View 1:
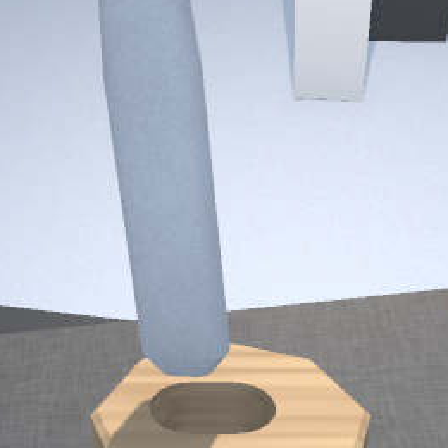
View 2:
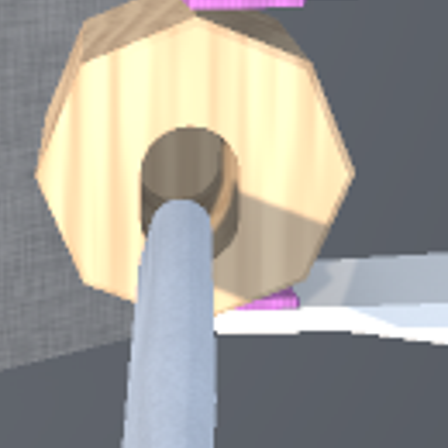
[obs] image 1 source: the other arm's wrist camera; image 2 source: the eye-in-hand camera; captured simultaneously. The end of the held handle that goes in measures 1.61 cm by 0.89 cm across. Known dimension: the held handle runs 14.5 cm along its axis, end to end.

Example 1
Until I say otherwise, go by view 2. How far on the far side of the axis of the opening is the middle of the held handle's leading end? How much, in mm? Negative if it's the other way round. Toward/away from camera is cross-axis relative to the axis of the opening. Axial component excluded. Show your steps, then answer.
View 2: leading end at (174, 236), opening at (189, 196)
View 1: leading end at (188, 369), opening at (212, 406)
Let g be the gap along the axis, d the offset away from view 2's camera, and s the offset to the right in view 2
s ≈ -3.4 mm
In view 2 it looks 5.4 mm out along the axis: 0.3 g + 0.95 d + 0.03 s = 5.4
In view 1 it looks 6.4 mm out along the axis: 0.81 g - 0.13 d - 0.57 s = 6.4
Solving: g = 6.1 mm, d = 3.9 mm
Answer: 3.9
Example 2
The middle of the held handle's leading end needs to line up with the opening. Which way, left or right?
Right
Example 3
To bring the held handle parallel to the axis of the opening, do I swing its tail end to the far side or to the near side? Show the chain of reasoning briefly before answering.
Leading end at (174, 236)
50 mm back along its center line: (169, 416)
If it were straight, that would be at (198, 375)
The difference has a component of 36.5 px to the far side
At about 7.94 px/mm, that's 36.5 / 7.94 = 4.6 mm
Its tail end leans asin(4.6 / 50) = 5° that way, so its leading end points to the near side
Answer: Near side
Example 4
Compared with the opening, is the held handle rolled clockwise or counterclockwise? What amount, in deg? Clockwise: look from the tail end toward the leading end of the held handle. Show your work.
Across its leading end, its midline runs from (158, 231) to (191, 240)
Matched to the opening, that would run from (157, 235) to (192, 236)
So it's rolled about 16° clockwise
Answer: 16° clockwise
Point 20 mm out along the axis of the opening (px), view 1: (213, 307)
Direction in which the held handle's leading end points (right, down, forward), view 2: [0.04, -0.31, 0.95]
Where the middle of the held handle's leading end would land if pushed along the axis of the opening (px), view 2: (172, 223)
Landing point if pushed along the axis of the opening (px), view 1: (188, 397)
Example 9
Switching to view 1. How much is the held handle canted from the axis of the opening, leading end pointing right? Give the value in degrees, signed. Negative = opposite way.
6
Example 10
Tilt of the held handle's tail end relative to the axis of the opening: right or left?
Left
